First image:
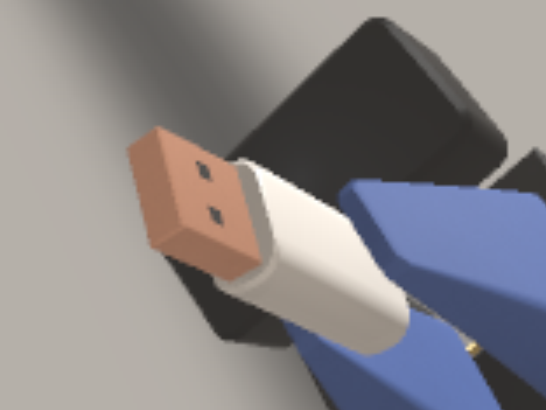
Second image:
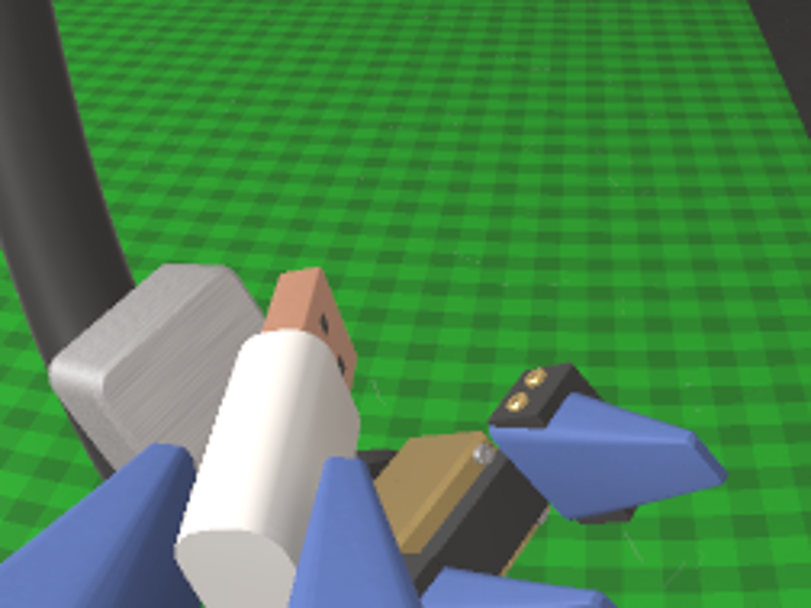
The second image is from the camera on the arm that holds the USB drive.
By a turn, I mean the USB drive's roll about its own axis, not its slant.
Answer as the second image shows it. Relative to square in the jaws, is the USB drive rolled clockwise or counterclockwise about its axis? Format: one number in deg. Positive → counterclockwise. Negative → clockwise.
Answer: 14.4

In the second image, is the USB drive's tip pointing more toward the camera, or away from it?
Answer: away

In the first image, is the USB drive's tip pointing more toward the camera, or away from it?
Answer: toward
